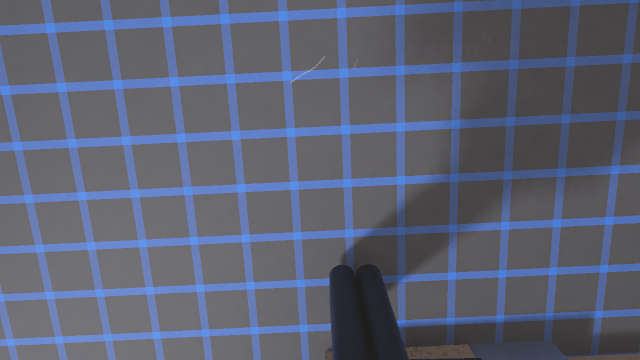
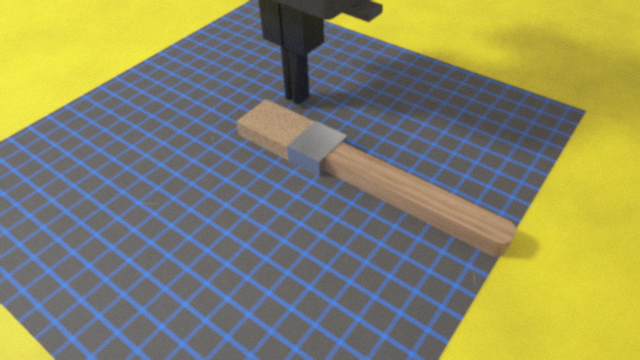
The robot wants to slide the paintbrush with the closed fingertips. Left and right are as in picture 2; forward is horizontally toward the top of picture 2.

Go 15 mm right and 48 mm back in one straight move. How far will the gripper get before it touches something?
About 28 mm
